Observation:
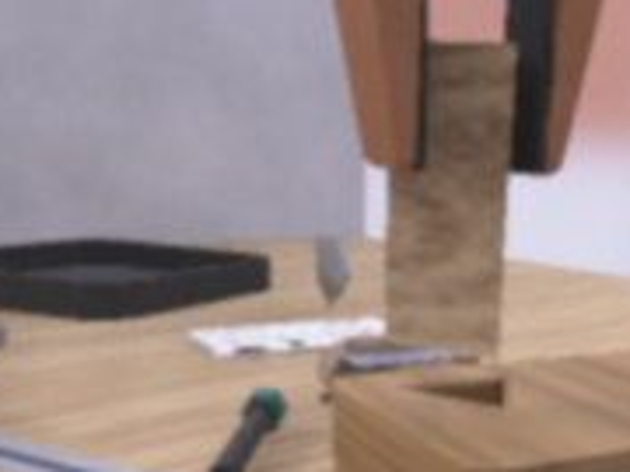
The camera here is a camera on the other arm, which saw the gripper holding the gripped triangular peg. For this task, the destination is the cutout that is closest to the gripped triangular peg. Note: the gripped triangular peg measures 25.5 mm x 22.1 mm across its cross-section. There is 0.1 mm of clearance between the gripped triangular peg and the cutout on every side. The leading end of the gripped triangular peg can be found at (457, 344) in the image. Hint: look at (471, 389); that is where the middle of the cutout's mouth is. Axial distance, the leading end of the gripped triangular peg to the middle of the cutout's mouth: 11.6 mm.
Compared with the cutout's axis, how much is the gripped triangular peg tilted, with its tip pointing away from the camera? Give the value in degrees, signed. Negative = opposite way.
0
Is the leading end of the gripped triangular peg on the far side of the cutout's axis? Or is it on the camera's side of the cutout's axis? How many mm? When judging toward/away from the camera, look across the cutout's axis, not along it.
Unclear from this view: somewhere between 18 mm to the camera's side and 6 mm to the camera's side. A closer look or another angle would help.
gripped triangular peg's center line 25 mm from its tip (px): (462, 218)
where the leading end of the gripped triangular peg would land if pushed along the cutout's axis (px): (455, 399)
